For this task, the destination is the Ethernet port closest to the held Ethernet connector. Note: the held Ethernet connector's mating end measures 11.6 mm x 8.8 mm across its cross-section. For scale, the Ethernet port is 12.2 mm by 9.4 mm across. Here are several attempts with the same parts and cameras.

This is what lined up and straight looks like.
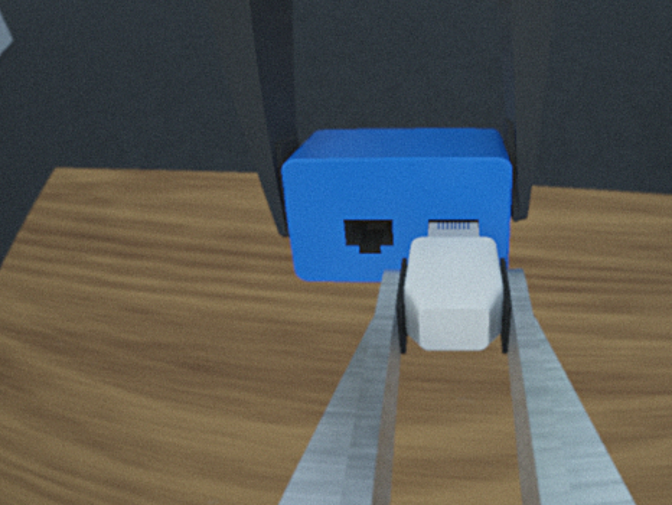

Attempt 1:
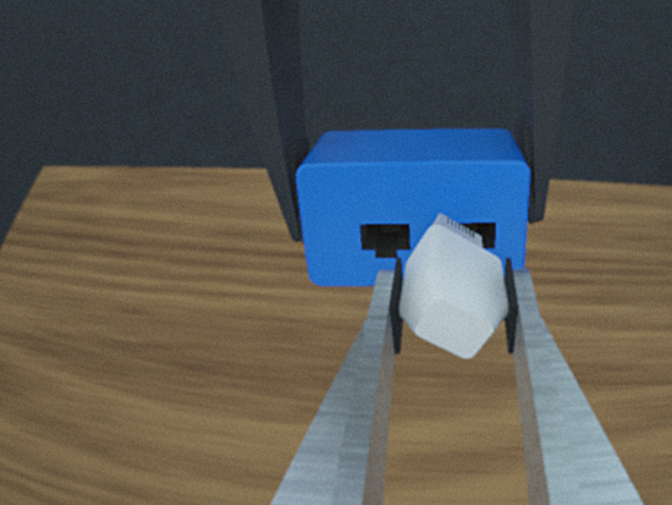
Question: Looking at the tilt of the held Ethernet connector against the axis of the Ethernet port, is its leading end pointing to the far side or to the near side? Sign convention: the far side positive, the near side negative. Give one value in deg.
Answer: 1
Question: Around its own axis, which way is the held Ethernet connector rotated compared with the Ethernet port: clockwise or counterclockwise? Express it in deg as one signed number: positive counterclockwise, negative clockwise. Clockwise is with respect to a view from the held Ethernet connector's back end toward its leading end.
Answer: -32
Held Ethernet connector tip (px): [453, 234]

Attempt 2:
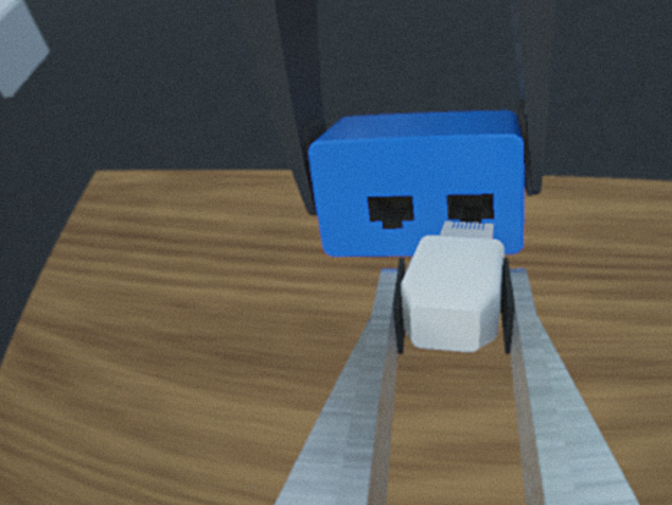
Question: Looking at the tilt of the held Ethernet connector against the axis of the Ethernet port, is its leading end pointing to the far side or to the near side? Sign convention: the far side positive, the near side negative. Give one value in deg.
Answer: 0
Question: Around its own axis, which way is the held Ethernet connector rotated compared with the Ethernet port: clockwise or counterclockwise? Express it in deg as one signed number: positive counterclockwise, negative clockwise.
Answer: -3
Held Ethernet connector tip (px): [469, 234]

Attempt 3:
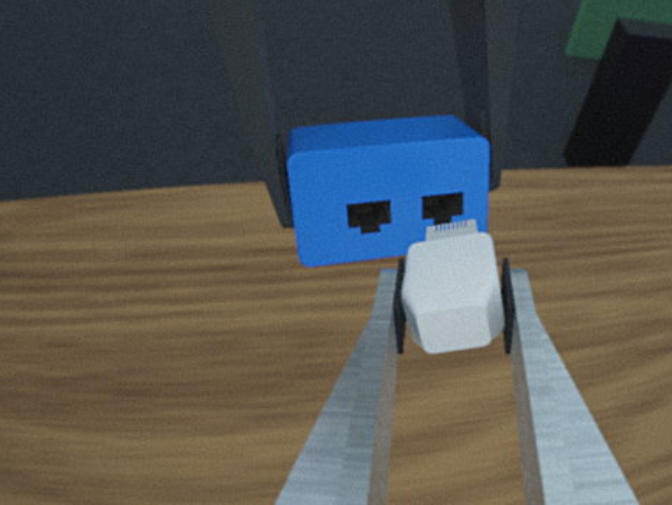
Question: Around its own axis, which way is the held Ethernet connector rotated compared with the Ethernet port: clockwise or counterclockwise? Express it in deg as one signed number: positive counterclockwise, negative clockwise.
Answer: 10
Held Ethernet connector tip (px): [453, 234]

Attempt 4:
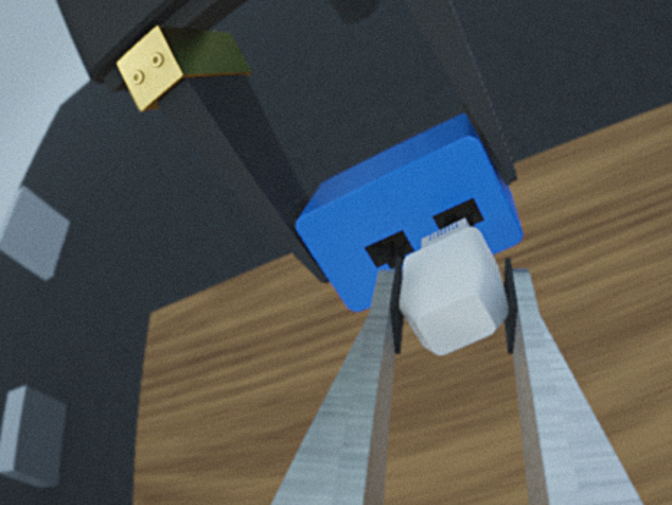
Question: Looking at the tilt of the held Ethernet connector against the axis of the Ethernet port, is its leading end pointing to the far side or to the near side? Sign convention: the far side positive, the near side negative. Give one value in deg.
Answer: 3
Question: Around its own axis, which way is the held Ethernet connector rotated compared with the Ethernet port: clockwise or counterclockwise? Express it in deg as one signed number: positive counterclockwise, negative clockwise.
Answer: 0
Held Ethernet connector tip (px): [449, 239]

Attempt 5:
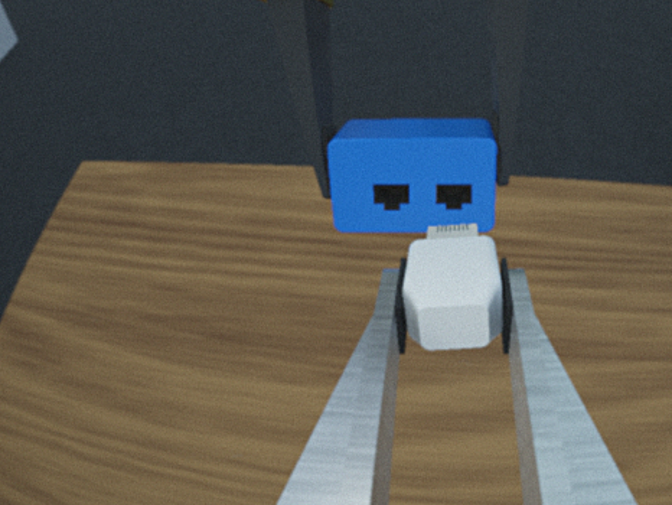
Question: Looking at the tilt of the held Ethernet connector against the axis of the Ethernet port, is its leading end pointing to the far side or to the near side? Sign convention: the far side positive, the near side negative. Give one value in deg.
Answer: 1
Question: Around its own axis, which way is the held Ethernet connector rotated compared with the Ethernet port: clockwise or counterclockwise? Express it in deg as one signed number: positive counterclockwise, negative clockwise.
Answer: 4
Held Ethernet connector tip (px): [453, 237]
